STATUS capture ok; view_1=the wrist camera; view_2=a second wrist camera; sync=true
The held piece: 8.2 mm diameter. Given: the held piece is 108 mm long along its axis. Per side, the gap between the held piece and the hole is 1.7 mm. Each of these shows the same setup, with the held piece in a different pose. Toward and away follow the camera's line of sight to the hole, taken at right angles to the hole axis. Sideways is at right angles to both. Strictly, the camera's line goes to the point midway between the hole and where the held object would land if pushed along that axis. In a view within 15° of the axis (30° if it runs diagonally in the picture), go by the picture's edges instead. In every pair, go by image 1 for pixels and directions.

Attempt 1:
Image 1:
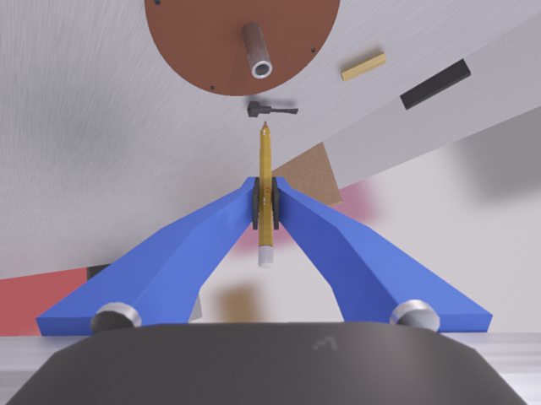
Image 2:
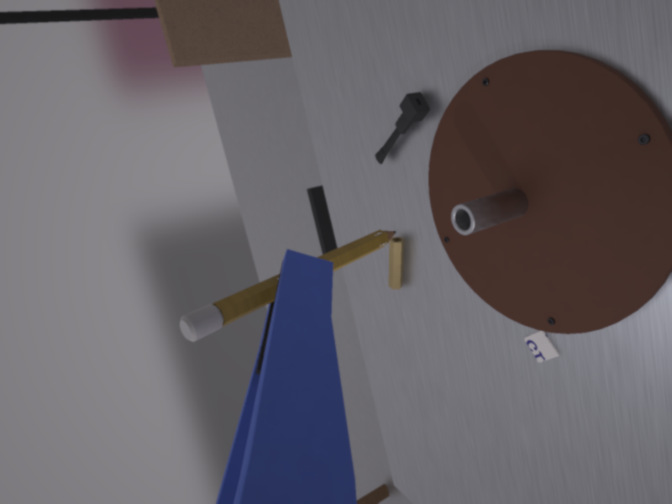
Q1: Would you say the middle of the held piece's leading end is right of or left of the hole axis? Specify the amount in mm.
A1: 8.0 mm left

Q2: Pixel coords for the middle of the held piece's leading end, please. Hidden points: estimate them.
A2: [265, 121]

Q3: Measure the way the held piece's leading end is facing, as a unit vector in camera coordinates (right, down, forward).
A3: [-0.01, -0.86, 0.50]

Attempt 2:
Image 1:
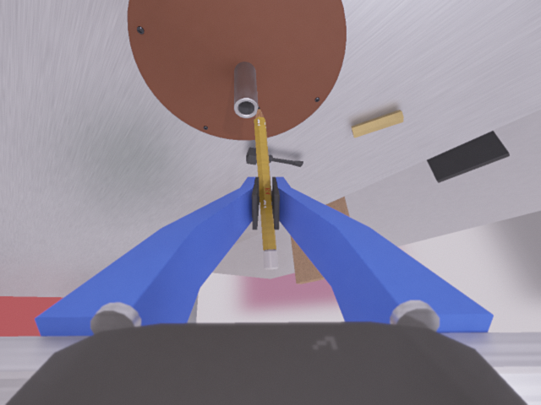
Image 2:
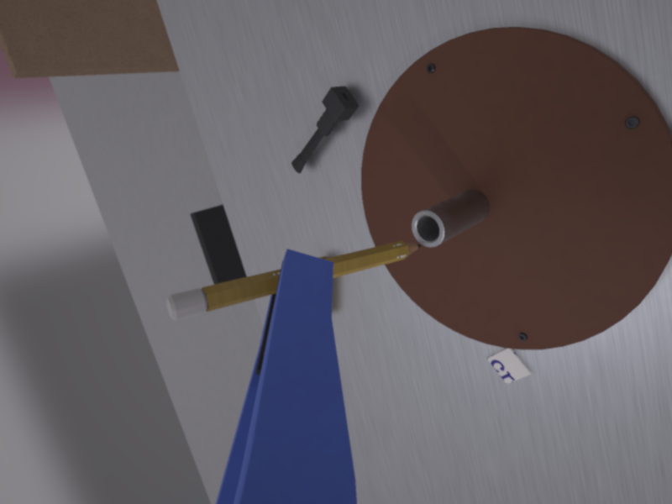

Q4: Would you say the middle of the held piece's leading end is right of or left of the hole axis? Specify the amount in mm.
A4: 8.7 mm right

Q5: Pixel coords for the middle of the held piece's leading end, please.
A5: [258, 106]

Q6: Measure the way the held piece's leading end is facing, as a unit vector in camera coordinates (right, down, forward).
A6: [-0.08, -0.96, 0.29]

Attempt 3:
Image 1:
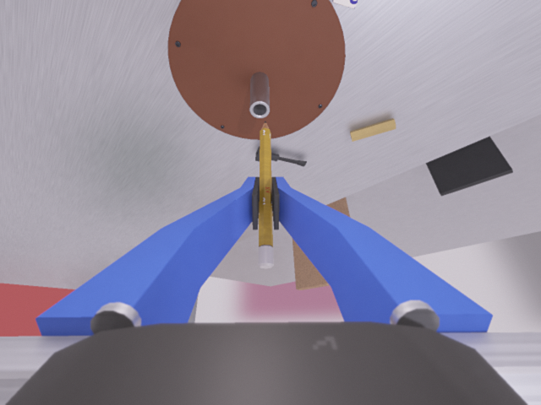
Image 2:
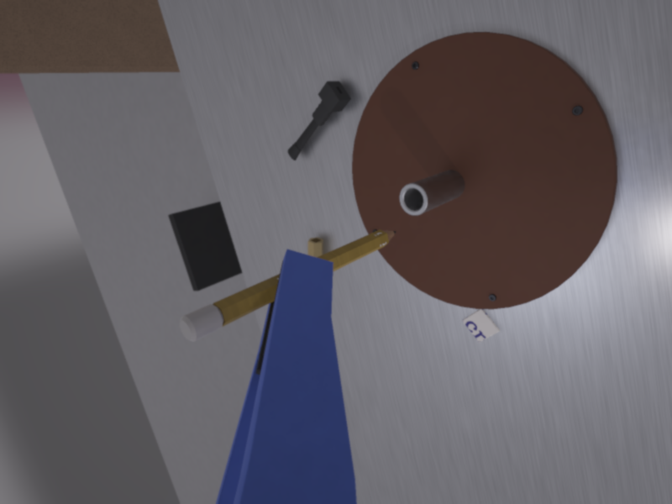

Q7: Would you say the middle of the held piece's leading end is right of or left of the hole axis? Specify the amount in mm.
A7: 4.3 mm right

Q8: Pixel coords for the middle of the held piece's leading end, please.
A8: [265, 121]

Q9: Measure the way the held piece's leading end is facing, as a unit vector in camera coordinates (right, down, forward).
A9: [-0.01, -0.86, 0.50]

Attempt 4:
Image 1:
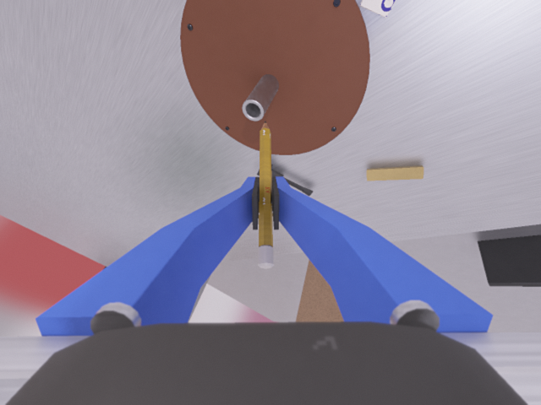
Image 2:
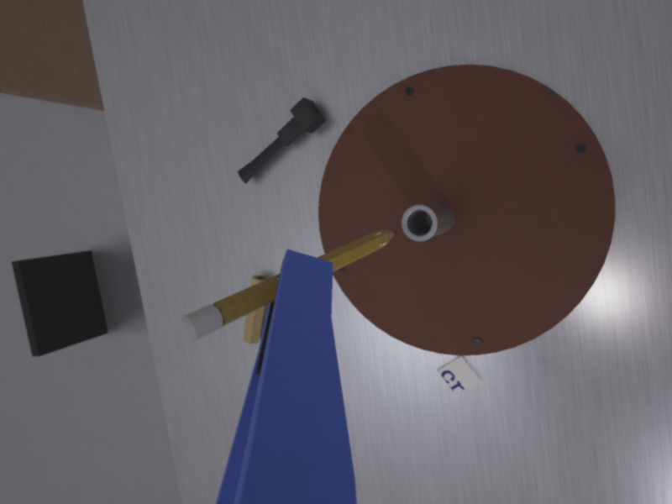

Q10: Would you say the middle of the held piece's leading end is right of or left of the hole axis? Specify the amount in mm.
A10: 11.7 mm right

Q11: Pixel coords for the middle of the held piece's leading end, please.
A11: [265, 121]

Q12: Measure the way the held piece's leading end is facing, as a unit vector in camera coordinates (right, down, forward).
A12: [-0.01, -0.86, 0.50]
